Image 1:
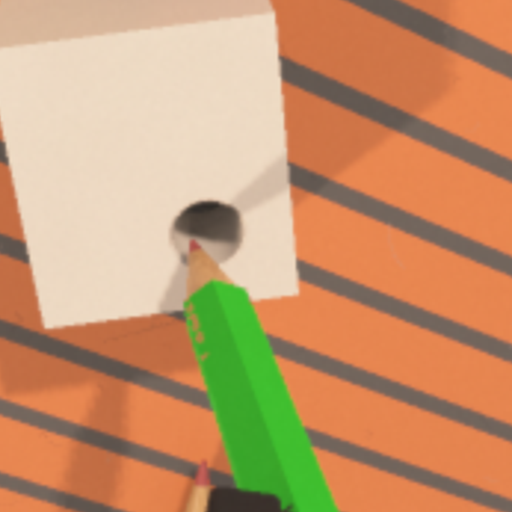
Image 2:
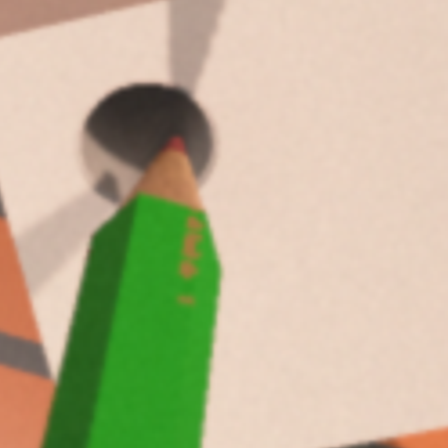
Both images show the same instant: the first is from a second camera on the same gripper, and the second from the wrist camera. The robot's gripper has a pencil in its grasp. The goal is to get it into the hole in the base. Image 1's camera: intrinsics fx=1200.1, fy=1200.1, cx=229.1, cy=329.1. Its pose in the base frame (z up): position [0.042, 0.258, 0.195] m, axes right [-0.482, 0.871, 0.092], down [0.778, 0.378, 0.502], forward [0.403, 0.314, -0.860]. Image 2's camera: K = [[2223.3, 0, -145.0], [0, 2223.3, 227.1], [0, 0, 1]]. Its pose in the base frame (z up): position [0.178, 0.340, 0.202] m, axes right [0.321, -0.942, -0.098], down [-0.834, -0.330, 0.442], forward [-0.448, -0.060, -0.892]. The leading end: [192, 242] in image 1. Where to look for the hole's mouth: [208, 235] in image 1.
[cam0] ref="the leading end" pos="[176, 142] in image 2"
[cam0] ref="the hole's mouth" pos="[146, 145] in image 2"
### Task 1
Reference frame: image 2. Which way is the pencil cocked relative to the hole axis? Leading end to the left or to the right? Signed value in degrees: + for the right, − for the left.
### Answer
6

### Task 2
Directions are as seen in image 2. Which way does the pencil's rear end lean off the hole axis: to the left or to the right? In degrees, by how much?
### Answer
6 degrees left

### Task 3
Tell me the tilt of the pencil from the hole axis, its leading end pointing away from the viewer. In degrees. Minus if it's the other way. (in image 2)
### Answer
1

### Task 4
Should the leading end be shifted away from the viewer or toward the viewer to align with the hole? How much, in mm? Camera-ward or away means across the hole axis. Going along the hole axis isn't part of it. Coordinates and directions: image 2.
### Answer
0.7 mm away
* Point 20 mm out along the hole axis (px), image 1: [219, 297]
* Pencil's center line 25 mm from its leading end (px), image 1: [222, 325]
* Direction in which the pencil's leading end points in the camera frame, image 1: [-0.19, -0.51, 0.84]
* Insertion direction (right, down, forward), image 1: [-0.09, -0.50, 0.86]
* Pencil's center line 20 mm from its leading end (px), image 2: [157, 246]
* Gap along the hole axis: 1.2 mm
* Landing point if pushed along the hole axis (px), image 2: [175, 136]
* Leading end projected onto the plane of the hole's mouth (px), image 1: [191, 239]

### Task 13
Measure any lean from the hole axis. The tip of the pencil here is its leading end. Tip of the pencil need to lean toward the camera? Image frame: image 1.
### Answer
No
